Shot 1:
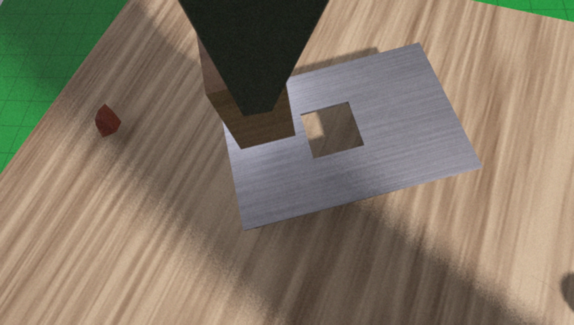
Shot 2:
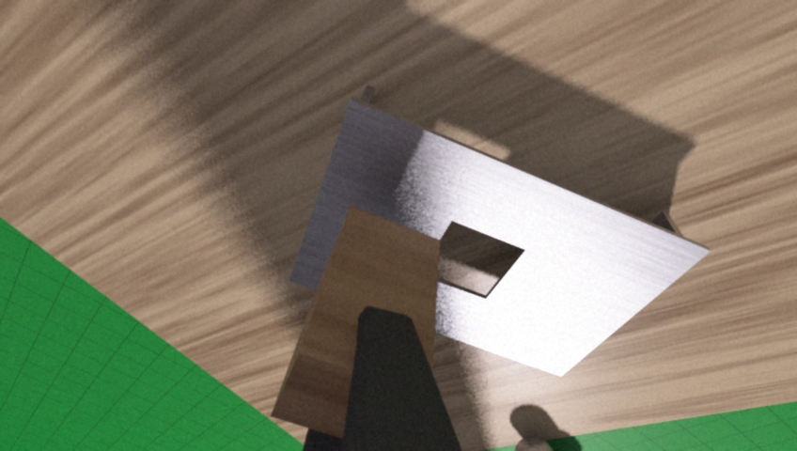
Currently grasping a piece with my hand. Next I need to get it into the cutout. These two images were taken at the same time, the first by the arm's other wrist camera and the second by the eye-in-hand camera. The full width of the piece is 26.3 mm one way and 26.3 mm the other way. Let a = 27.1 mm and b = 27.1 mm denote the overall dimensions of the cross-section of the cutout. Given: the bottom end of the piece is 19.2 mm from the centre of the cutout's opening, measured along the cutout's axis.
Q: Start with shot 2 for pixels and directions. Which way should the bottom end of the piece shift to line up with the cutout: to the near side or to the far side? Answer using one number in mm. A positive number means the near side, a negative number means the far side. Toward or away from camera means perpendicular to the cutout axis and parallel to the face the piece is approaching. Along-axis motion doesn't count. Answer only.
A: -17.2
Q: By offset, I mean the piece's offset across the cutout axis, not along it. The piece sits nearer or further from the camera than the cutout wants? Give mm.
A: Nearer, 17.2 mm.
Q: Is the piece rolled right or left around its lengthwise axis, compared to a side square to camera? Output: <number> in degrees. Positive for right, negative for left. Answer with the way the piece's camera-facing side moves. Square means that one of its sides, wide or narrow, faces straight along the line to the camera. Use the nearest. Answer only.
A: 11
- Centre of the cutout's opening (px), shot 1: (331, 129)
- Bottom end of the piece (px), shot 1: (262, 118)
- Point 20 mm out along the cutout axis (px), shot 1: (332, 110)
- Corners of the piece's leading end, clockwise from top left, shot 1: (231, 102), (283, 89), (295, 135), (241, 149)
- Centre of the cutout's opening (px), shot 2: (470, 262)
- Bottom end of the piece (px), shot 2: (379, 254)
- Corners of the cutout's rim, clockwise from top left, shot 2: (451, 220), (526, 249), (486, 299), (418, 274)
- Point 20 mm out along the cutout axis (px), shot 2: (471, 306)
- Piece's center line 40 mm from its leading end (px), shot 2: (352, 377)
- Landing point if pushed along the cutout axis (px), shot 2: (387, 215)
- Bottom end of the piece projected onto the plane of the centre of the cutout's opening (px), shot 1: (269, 135)
